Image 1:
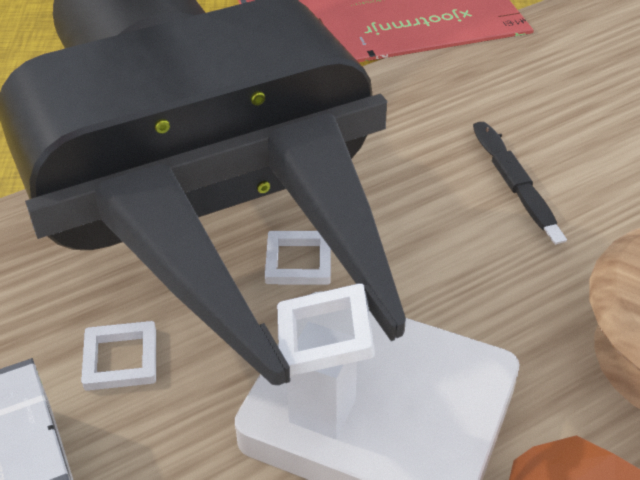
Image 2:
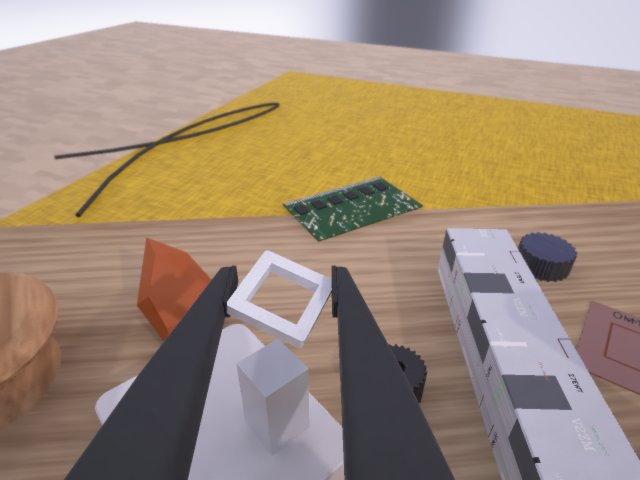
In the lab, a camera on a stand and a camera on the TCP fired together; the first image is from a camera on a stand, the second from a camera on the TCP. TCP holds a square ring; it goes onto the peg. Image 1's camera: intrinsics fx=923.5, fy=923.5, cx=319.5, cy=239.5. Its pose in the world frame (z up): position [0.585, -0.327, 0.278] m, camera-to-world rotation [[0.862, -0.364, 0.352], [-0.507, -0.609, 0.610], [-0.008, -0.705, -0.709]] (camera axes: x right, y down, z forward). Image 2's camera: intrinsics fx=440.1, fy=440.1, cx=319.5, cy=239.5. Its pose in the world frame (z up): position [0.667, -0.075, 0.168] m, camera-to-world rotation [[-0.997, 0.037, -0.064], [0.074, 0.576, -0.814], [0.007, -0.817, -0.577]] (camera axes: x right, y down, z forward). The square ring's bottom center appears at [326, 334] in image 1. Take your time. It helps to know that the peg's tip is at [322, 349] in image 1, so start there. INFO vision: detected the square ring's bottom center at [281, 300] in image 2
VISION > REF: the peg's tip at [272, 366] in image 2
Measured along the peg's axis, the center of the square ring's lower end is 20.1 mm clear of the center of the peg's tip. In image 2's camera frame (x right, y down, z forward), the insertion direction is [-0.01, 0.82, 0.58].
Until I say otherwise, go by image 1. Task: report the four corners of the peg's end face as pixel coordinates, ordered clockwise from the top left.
[308, 321], [357, 337], [336, 378], [285, 360]
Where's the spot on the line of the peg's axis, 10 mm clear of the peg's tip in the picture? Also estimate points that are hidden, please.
[321, 328]
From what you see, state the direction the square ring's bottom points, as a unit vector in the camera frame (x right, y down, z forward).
[0.25, 0.74, 0.62]
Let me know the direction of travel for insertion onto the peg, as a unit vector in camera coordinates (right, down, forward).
[0.01, 0.70, 0.71]
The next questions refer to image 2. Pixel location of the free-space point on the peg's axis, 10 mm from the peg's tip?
[270, 345]
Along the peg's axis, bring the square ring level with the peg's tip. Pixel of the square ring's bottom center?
[284, 342]
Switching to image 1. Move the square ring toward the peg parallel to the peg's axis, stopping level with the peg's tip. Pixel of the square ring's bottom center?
[326, 376]
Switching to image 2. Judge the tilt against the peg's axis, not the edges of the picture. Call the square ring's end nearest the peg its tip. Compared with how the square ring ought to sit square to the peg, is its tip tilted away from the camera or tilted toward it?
Away from the camera
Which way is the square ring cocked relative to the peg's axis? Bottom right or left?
Left
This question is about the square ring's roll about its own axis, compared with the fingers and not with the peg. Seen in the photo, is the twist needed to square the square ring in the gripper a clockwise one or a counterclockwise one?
It's a counterclockwise twist.
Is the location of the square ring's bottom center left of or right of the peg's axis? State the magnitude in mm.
4.6 mm right
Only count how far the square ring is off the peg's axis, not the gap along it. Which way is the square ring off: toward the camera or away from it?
Away from the camera, 9.5 mm.
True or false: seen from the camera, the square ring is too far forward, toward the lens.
False
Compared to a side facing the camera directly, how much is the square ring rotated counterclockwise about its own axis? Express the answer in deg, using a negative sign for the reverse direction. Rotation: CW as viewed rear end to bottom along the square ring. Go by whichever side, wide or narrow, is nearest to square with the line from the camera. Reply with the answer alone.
-17.1
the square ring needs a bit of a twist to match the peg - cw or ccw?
cw
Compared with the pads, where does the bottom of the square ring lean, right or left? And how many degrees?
10.5° left
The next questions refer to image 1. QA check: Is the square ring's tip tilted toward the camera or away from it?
The tip is tilted 5.3° toward the camera.
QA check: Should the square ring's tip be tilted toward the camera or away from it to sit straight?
The tip should be tilted 5.3° away from the camera.
